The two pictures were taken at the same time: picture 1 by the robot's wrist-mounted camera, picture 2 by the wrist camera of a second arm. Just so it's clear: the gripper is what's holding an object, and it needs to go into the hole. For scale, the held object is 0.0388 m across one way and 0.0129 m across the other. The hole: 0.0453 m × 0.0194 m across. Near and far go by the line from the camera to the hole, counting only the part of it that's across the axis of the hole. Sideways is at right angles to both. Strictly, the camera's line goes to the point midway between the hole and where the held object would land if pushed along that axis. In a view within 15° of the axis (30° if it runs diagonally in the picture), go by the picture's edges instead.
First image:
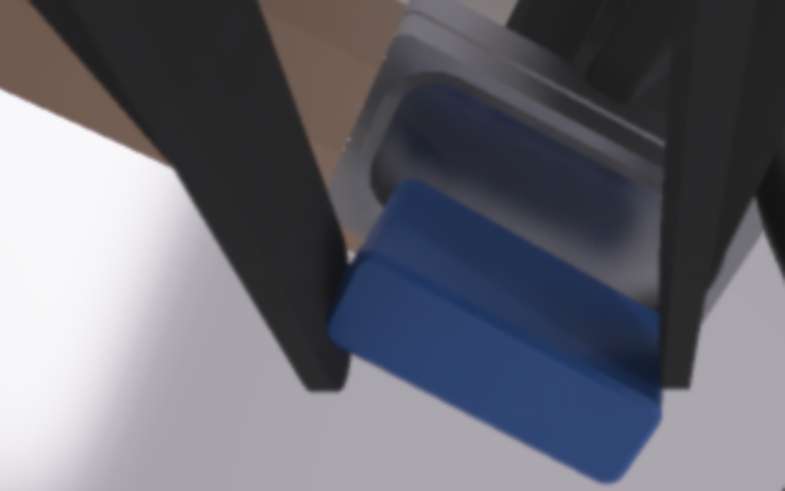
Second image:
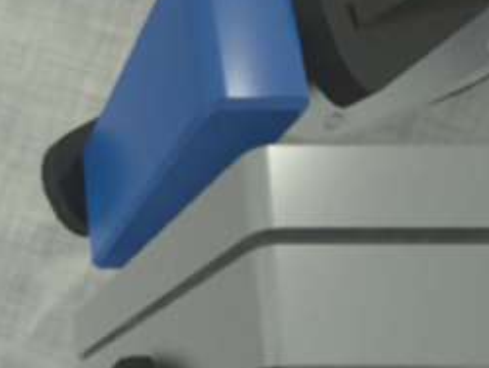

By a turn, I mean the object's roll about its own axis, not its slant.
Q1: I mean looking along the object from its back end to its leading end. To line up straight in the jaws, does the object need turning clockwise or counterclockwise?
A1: counterclockwise

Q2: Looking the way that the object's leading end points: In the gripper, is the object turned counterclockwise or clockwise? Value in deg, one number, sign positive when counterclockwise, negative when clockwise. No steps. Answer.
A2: -30

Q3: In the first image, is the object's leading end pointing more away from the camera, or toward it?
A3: away

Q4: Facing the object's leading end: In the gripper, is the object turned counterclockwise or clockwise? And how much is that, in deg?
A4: counterclockwise, 30°

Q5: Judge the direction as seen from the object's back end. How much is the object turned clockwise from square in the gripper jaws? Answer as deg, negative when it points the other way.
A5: +30
